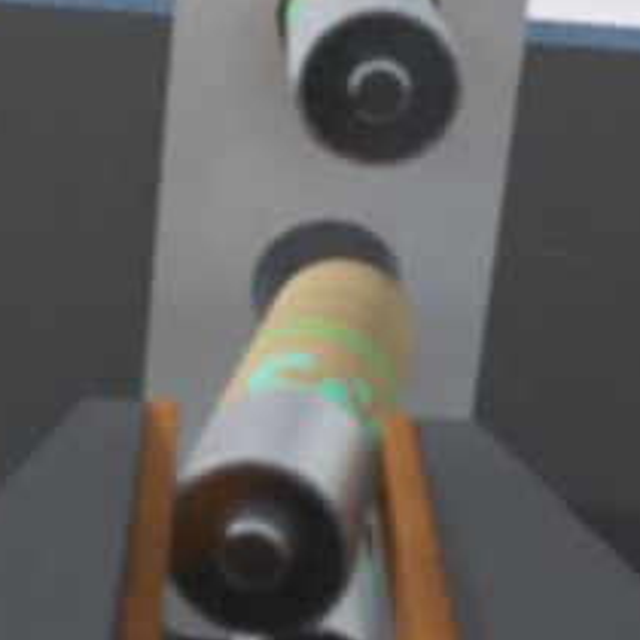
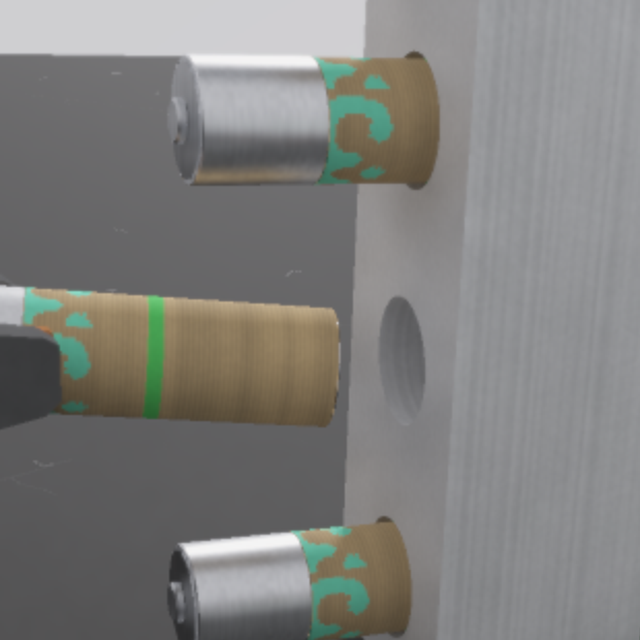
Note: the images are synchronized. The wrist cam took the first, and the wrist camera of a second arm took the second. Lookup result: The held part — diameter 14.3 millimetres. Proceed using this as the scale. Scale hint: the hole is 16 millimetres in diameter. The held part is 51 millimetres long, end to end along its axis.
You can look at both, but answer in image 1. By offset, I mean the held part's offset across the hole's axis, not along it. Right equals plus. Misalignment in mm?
1.2 mm
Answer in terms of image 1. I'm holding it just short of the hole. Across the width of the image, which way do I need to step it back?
To the left.
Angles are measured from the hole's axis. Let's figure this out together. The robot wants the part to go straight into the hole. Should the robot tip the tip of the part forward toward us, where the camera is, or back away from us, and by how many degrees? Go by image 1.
Forward toward us, 6 degrees.
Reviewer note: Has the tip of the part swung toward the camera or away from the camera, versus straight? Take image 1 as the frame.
The tip has swung 6° away from the camera.
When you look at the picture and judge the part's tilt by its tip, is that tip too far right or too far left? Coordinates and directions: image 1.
The tip is too far right.
